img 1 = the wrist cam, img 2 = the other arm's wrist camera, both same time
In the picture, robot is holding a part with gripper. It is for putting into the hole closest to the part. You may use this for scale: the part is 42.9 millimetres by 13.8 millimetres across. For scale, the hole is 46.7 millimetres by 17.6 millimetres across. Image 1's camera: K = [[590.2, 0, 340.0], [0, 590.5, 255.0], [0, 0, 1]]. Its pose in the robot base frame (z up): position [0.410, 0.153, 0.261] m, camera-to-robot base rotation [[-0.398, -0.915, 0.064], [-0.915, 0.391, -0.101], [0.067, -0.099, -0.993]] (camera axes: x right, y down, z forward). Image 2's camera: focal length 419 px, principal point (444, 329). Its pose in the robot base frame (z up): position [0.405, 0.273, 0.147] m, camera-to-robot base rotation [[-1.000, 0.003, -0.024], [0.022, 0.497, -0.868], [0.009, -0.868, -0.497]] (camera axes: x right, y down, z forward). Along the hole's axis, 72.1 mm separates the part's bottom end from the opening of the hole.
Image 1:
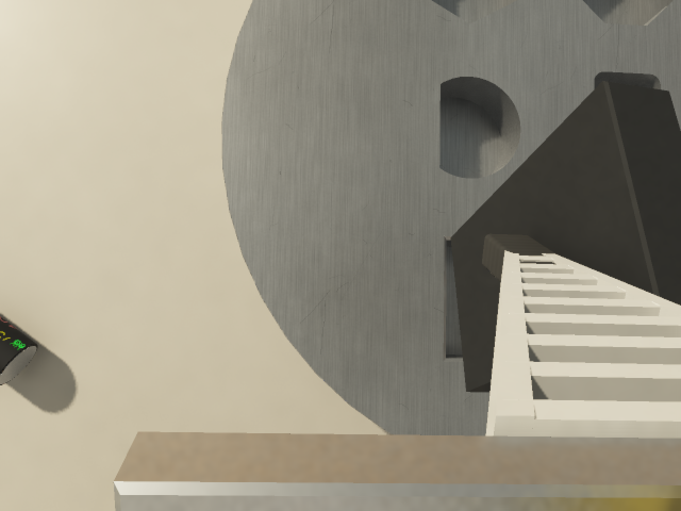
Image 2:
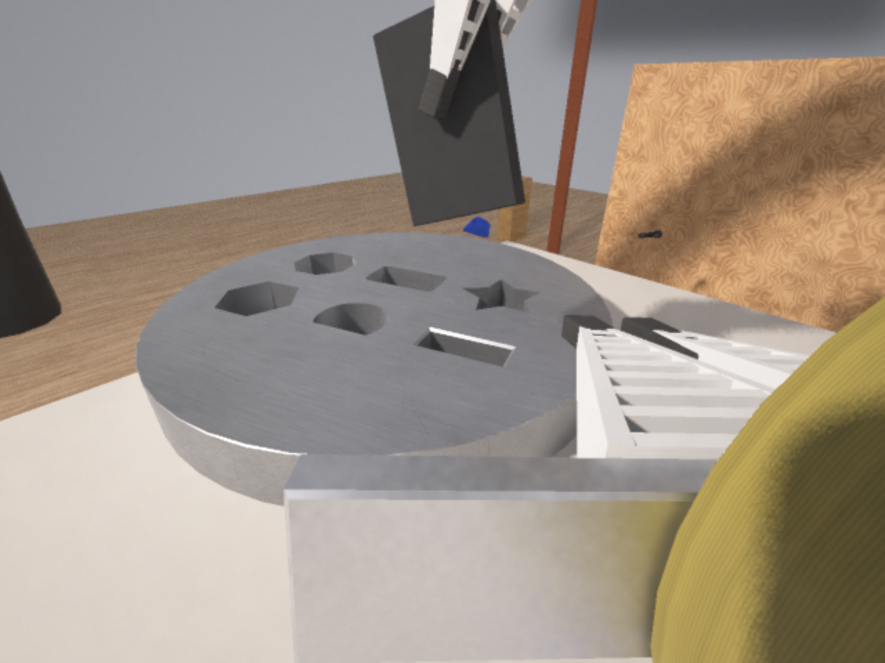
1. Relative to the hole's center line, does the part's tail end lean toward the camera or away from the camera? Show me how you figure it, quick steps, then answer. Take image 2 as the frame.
If it were straight, the part would be seen about 76° from end-on
It's seen about 90° from end-on
Its tail end leans 90 - 76 = 14° away from the camera, so its tip points toward the camera
=> Away

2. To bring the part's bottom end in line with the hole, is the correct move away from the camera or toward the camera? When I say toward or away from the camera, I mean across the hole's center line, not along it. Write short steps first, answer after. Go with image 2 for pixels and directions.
Image 2: tip at (468, 215), hole at (464, 345)
Image 1: tip at (480, 312), hole at (469, 298)
Let g be the gap along the axis, d the offset away from image 2's camera, and s the offset to the right in image 2
s ≈ -0.4 mm
In image 2 it looks 51.4 mm out along the axis: 0.85 g + 0.53 d = 51.4
In image 1 it looks 2.7 mm out along the axis: 0.28 g + 0.93 d + 0.23 s = 2.7
Solving: g = 72.1 mm, d = -18.7 mm
=> Away
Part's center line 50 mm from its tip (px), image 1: (594, 237)
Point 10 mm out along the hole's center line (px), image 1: (476, 298)
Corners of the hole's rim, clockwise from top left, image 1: (447, 239), (490, 240), (490, 359), (446, 358)
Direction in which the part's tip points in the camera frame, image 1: [-0.23, 0.38, 0.90]
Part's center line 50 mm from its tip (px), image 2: (443, 76)
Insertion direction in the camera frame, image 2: [-0.01, 0.87, 0.50]
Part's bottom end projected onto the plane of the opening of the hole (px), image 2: (462, 366)
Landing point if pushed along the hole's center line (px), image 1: (425, 313)

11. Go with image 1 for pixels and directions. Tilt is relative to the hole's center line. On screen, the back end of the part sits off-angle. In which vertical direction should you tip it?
Down
